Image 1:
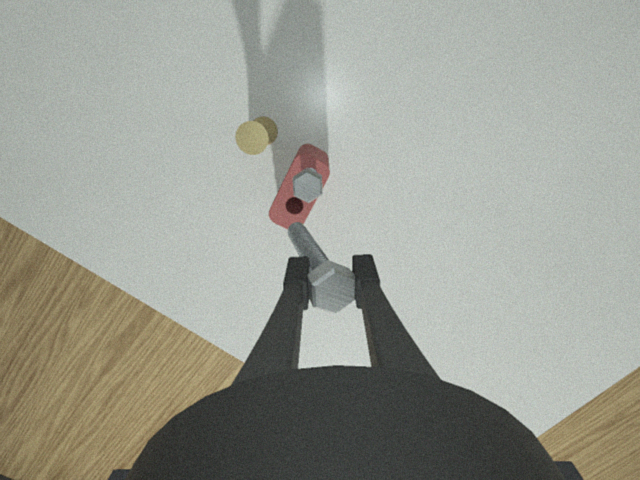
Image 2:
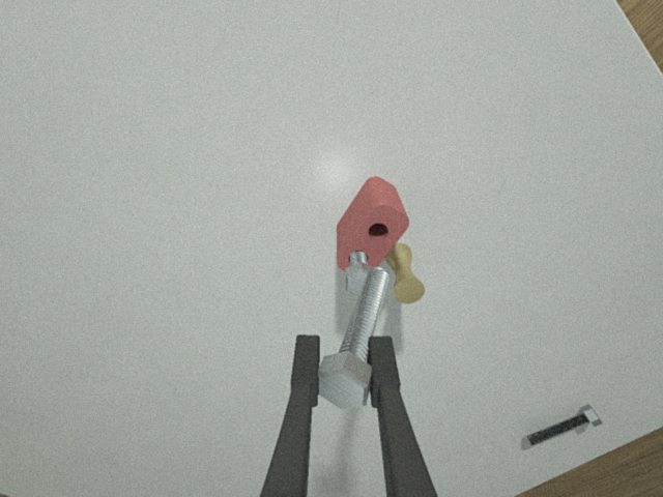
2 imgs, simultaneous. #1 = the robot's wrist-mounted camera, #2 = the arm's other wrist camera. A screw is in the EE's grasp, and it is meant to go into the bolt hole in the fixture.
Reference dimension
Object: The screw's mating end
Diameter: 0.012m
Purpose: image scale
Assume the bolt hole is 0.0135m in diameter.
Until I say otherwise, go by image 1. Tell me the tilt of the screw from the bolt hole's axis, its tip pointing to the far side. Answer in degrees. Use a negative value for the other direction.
5

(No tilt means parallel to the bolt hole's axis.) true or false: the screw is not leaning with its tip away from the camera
false

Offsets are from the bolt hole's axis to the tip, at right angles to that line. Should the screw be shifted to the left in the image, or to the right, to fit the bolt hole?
It should be shifted to the left.

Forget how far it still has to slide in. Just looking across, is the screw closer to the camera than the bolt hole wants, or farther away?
closer

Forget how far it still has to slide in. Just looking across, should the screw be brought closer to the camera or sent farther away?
farther away

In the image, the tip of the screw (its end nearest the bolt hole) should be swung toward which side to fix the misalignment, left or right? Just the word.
right

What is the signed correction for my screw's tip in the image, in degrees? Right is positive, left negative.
15°
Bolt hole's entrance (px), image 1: (294, 205)
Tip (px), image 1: (296, 231)
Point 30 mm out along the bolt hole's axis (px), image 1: (291, 218)
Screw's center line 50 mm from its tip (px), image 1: (317, 265)
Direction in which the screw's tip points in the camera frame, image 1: [-0.26, -0.35, 0.90]
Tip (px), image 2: (378, 275)
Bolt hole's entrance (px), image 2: (378, 232)
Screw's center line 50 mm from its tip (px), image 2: (357, 339)
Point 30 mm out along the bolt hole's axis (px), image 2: (383, 255)
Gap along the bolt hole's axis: 52.6 mm
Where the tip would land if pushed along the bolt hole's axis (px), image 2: (370, 231)
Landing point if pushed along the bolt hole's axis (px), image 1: (301, 205)
